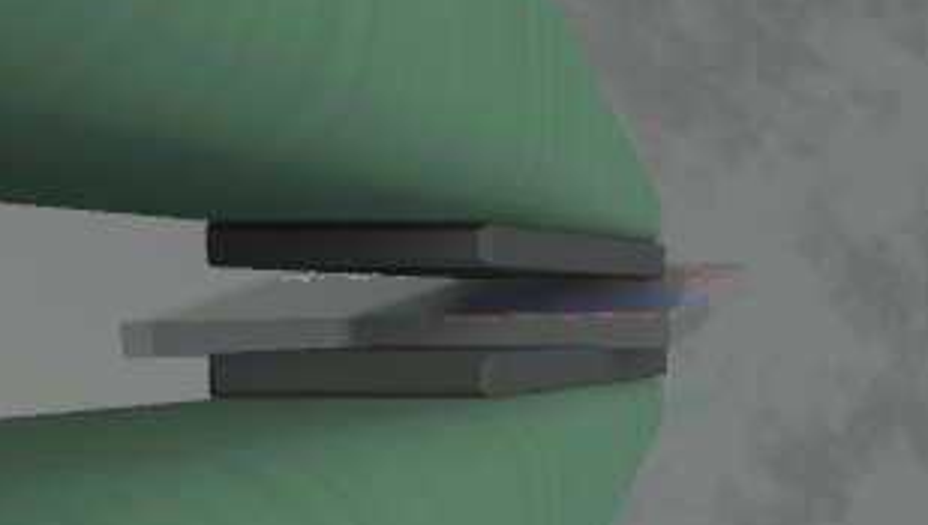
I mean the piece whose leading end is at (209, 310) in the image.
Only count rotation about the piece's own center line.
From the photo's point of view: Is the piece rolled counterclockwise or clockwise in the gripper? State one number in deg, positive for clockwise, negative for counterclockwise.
-8
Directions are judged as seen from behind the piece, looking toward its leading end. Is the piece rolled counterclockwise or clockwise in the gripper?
Counterclockwise
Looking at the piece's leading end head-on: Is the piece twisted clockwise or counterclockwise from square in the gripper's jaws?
Clockwise
